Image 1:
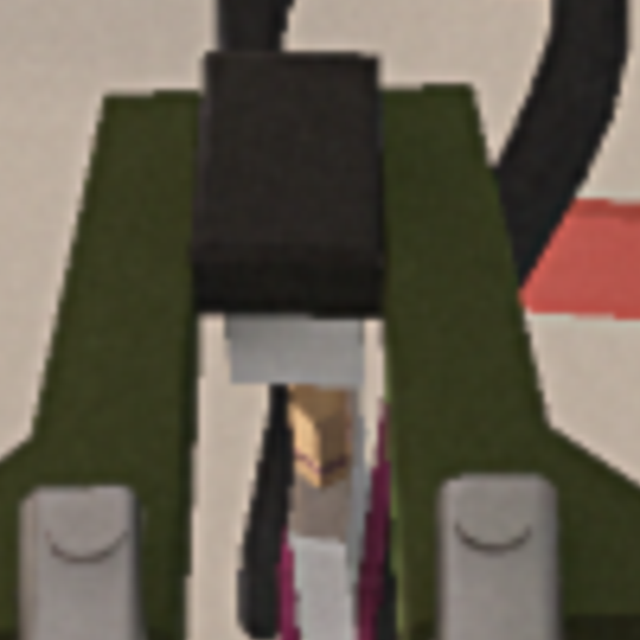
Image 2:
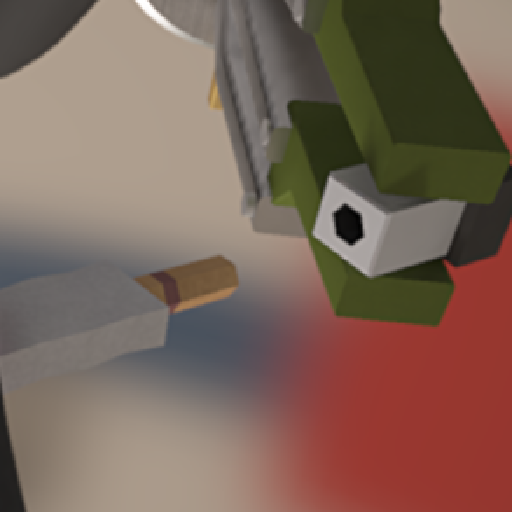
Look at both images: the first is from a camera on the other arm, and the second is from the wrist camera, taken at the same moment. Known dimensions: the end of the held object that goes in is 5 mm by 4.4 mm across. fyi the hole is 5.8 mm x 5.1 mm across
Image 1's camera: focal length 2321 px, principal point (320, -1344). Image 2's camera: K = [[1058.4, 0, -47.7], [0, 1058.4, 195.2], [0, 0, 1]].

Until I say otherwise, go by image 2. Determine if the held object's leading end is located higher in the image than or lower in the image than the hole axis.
lower

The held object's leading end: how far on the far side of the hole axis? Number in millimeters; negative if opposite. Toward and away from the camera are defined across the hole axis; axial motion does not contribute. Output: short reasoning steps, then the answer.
Image 2: leading end at (225, 275), hole at (348, 224)
Image 1: leading end at (318, 388), hole at (301, 305)
Let g be the gap along the axis, d the offset away from image 2's camera, and s the offset downward in image 2
s ≈ 1.9 mm
In image 2 it looks 14.7 mm out along the axis: 0.72 g + 0.69 d - 0.01 s = 14.7
In image 1 it looks 0.8 mm across the axis (right is positive): -0.78 d - 0.62 s = 0.8
Solving: g = 22.9 mm, d = -2.5 mm
So: -2.5

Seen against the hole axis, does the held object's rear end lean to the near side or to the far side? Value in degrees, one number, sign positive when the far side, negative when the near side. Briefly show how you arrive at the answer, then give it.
Leading end at (225, 275)
20 mm back along its center line: (84, 315)
If it were straight, that would be at (83, 315)
The difference has a component of 1.2 px to the near side
At about 4.52 px/mm, that's 1.2 / 4.52 = 0.3 mm
Its rear end leans asin(0.3 / 20) = 1° that way, so its leading end points to the far side
So: -1

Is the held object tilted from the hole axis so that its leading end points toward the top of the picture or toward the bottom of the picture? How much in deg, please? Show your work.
Leading end at (225, 275)
20 mm back along its center line: (84, 315)
If it were straight, that would be at (83, 315)
The difference has a component of 0.0 px toward the bottom of the picture
At about 9.18 px/mm, that's 0.0 / 9.18 = 0.0 mm
Its rear end leans asin(0.0 / 20) = 0° that way
So: 0°
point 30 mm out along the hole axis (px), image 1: (315, 471)
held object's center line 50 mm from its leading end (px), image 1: (342, 615)
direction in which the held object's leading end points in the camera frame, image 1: [-0.04, -0.83, -0.55]
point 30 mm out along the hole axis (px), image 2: (160, 276)
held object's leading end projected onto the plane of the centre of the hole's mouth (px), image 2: (367, 235)
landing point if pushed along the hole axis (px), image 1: (307, 258)
